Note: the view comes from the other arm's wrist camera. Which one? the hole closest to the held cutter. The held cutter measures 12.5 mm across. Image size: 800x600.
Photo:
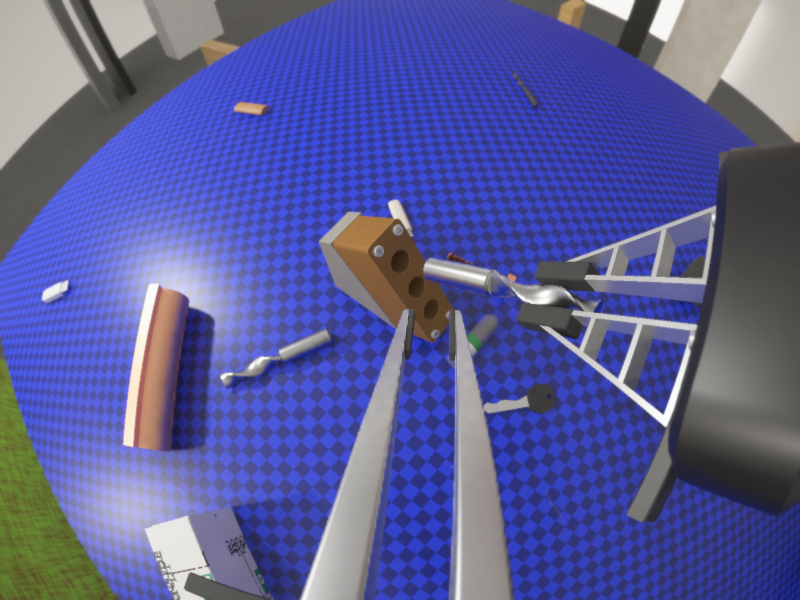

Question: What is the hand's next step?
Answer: It's lined up and straight, so slide it straight in.
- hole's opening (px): (400, 261)
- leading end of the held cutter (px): (430, 268)
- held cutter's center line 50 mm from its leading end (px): (511, 288)
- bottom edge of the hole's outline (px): (398, 273)
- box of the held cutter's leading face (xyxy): [423, 259, 436, 278]
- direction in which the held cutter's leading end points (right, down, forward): [-0.65, -0.22, 0.72]
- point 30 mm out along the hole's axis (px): (439, 270)
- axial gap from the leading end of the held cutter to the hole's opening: 24.0 mm
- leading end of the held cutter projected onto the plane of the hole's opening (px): (400, 261)
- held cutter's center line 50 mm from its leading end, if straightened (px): (511, 288)
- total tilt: 0°
